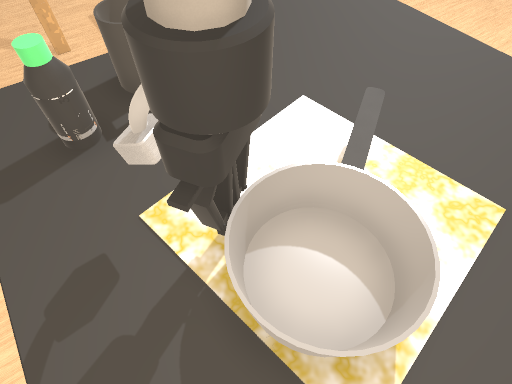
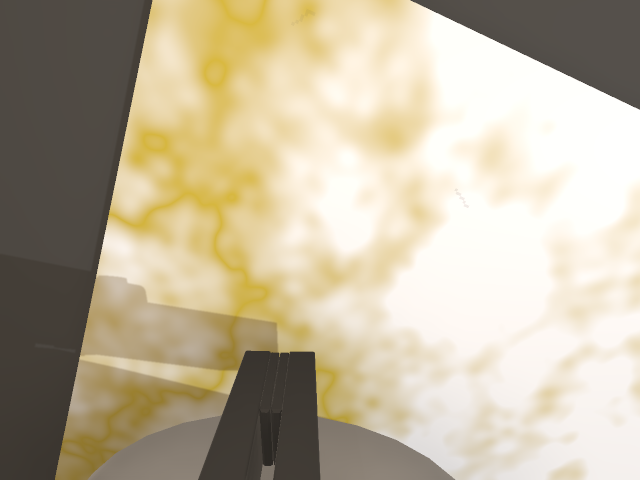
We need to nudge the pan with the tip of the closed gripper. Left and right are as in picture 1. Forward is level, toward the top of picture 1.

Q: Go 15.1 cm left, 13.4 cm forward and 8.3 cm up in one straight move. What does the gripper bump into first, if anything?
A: Nothing
